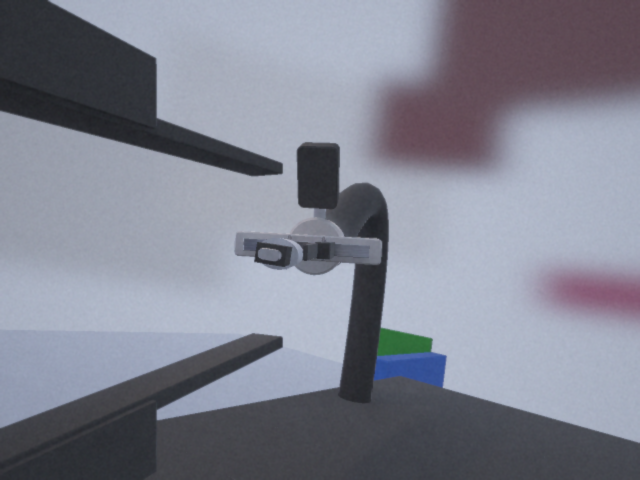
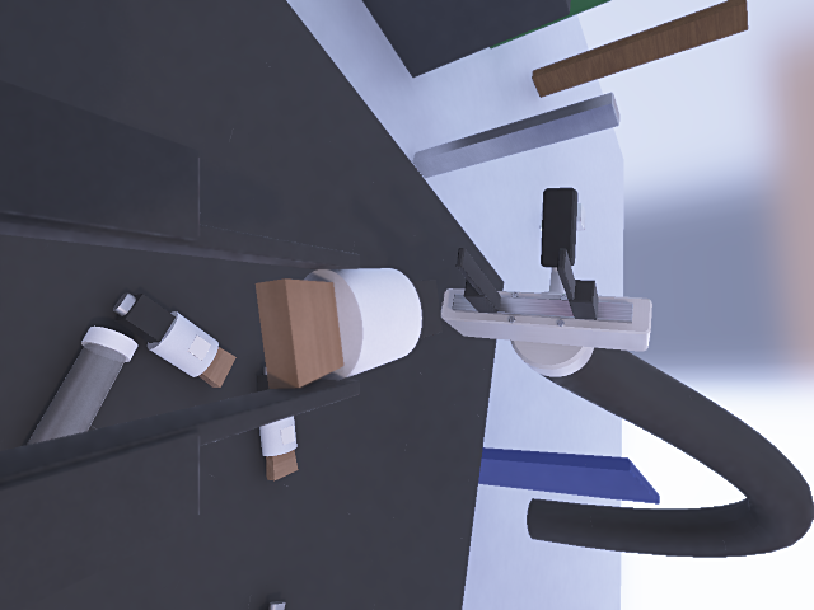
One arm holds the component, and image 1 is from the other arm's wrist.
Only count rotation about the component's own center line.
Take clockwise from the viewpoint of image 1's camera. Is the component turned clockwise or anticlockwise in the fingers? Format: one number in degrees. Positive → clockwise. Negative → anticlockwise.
+6
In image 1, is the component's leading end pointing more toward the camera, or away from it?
toward
